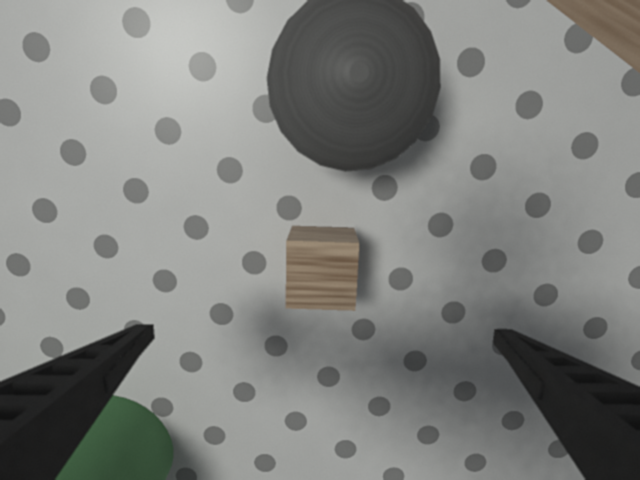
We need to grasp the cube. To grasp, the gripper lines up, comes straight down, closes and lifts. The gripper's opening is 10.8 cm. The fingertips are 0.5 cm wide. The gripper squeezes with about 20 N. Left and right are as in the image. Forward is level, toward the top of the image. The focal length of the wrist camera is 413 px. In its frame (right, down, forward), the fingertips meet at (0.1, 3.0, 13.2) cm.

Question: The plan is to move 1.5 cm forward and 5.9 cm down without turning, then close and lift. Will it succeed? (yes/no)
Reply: yes

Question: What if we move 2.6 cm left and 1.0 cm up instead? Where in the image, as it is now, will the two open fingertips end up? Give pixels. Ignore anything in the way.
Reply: (54, 346) and (418, 351)

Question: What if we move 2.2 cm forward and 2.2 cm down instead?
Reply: (173, 246) and (474, 249)

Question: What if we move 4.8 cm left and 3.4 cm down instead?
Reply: (69, 292) and (338, 295)

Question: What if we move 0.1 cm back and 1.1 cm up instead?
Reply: (140, 350) and (507, 355)

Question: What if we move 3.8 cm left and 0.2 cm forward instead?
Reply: (37, 325) and (374, 330)

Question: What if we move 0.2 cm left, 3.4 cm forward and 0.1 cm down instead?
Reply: (139, 226) and (498, 230)

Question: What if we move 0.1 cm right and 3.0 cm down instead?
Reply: (186, 296) and (464, 299)

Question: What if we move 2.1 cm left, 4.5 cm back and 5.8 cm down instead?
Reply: (168, 361) and (392, 364)
